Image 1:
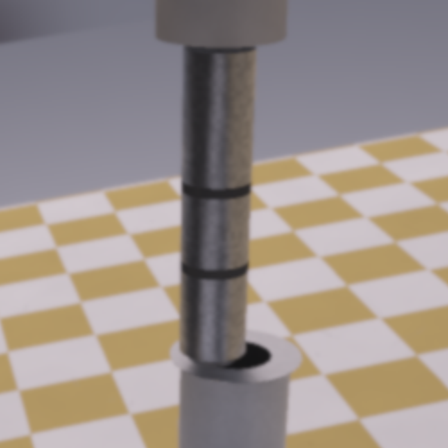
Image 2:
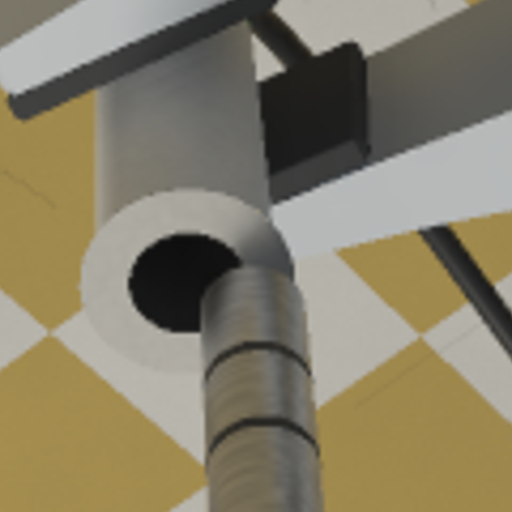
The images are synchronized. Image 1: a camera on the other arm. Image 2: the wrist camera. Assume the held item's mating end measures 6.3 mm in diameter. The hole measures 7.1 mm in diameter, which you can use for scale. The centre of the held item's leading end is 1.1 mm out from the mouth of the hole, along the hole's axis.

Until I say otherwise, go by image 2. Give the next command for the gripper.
Move the held item 4 mm left and 1 mm toward the camera. Then push it straight in.
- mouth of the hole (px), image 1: (235, 354)
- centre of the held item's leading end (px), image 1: (211, 357)
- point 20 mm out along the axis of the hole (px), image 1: (244, 155)
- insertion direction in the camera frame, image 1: [-0.01, 0.90, 0.44]
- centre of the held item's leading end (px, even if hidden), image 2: (252, 302)
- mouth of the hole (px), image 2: (187, 283)
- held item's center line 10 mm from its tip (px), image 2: (258, 396)
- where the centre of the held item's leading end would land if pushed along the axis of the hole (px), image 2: (251, 293)
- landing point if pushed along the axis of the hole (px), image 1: (211, 367)
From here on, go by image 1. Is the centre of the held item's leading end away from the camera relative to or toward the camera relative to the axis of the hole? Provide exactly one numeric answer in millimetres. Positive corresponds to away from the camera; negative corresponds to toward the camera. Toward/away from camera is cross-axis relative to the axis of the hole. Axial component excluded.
-3
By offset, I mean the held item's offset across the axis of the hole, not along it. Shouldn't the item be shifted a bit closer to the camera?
No
